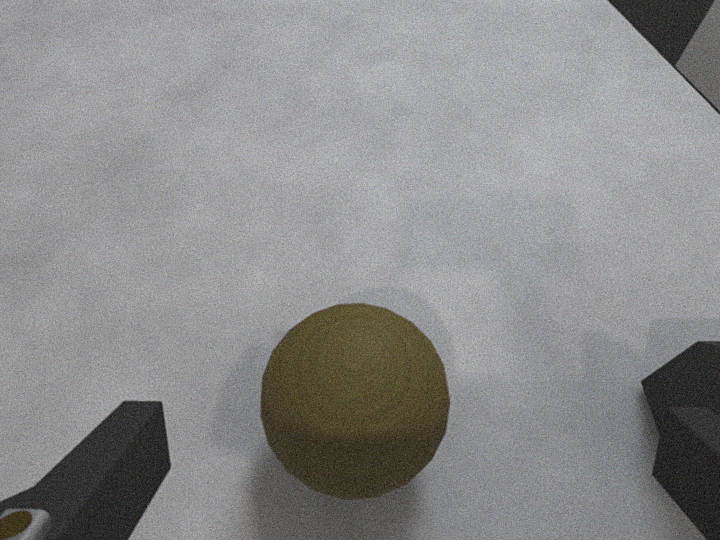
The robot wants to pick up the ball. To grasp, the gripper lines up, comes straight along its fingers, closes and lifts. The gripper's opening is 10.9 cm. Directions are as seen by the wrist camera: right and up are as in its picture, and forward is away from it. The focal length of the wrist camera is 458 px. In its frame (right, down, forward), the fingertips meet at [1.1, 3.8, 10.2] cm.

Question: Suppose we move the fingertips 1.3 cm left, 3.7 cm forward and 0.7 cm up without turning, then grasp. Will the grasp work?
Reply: Yes.
